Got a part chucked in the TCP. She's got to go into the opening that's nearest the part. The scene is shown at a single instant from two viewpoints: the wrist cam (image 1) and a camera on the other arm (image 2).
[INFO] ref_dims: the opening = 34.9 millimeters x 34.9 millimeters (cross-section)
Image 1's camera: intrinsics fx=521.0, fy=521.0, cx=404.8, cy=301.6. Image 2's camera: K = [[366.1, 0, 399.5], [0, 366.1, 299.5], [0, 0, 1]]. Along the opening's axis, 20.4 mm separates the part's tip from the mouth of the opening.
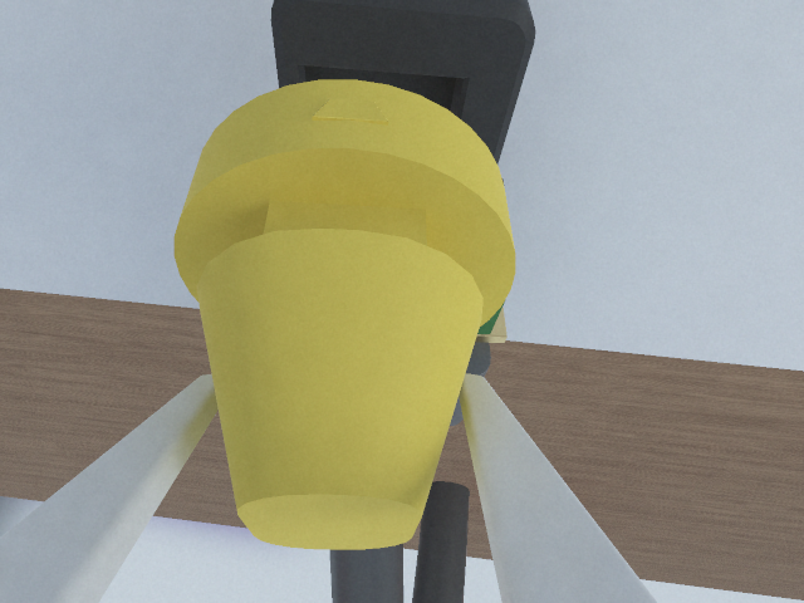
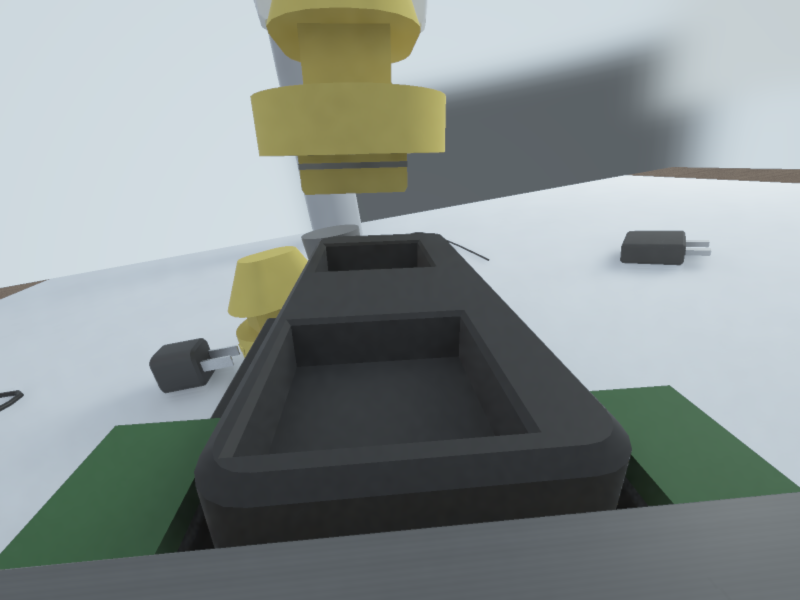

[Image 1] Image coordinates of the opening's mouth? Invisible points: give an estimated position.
[377, 142]

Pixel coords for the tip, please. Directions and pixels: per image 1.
[356, 180]

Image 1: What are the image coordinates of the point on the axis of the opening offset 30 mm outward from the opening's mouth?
[374, 238]

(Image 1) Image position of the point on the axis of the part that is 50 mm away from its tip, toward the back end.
[340, 411]

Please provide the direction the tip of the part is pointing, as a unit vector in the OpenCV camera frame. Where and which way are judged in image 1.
[-0.01, -0.82, 0.57]

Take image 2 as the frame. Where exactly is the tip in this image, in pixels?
[356, 189]

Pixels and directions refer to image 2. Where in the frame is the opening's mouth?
[372, 253]

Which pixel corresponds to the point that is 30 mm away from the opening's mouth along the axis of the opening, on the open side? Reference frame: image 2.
[367, 157]

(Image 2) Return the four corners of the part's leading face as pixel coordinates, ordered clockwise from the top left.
[305, 195], [317, 187], [396, 184], [404, 191]

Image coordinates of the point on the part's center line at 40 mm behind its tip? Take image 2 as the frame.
[347, 45]

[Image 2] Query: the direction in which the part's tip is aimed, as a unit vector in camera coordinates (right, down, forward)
[0.02, 0.93, 0.37]

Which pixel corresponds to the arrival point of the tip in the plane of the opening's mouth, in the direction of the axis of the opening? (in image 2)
[360, 249]

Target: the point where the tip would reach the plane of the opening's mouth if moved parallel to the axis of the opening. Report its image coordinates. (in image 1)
[360, 118]

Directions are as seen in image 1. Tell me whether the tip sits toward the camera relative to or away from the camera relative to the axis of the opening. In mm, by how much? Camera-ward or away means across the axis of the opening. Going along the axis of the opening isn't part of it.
toward, 6.4 mm

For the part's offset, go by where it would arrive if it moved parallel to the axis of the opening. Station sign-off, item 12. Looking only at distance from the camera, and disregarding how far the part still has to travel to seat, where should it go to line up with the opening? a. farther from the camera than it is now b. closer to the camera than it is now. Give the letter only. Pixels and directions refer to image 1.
a

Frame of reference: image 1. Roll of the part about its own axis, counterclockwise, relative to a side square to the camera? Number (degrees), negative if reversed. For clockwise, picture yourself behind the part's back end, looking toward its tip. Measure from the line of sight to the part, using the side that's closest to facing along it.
3

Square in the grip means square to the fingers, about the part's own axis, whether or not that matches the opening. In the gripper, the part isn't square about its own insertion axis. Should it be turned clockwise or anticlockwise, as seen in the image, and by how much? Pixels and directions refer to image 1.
anticlockwise, 4°

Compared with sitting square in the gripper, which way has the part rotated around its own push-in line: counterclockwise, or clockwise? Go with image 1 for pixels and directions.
It has rotated clockwise, by 4 degrees.

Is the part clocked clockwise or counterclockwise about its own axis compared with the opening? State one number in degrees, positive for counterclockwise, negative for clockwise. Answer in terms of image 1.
0

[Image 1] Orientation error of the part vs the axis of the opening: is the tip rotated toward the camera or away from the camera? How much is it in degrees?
0°

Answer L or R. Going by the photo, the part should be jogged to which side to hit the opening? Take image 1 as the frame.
R

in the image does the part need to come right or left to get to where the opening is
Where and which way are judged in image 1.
right

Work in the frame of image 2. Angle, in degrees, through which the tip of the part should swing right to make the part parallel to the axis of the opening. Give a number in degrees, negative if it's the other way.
0
